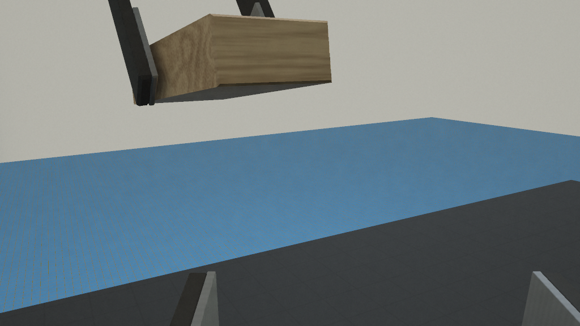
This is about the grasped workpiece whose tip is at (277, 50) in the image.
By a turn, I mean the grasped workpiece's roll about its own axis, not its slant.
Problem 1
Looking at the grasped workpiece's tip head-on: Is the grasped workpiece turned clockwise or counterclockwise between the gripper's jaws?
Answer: Clockwise
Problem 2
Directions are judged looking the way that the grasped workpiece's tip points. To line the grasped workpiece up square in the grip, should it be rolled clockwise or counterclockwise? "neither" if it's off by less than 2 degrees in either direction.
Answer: Clockwise
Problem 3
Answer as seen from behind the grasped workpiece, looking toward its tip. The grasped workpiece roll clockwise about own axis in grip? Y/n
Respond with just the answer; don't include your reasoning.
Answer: No
